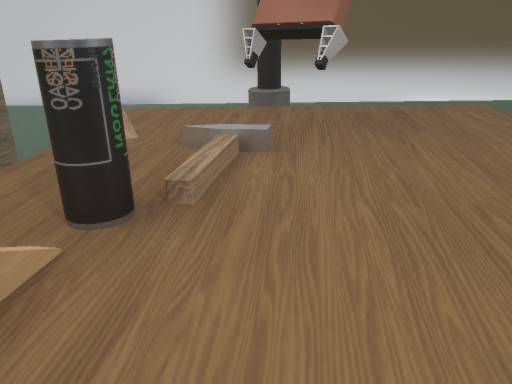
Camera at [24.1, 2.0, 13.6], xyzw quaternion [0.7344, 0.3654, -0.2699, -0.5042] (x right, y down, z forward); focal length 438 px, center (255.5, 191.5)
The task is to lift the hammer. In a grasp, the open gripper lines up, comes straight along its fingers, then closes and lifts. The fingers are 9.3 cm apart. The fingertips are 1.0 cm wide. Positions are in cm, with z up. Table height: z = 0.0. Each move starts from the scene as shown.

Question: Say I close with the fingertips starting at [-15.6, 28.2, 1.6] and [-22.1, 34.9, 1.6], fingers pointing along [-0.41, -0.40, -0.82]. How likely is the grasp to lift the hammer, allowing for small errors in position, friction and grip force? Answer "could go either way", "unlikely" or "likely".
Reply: likely

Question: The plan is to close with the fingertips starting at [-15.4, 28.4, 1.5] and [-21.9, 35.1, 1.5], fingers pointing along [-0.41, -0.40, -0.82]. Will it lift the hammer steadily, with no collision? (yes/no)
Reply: yes
